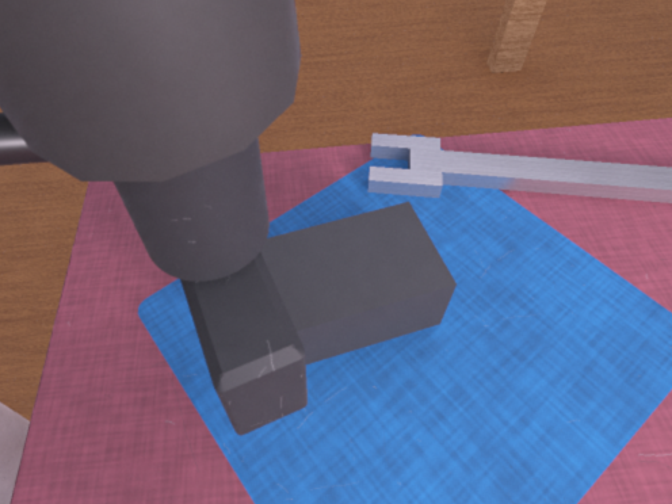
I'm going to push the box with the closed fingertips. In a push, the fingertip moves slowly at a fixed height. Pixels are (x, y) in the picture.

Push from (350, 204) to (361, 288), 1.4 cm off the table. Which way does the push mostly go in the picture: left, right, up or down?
down

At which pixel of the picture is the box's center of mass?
(347, 284)

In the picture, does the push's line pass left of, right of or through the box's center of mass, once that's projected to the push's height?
Right of it

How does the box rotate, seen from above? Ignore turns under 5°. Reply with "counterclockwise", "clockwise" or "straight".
clockwise
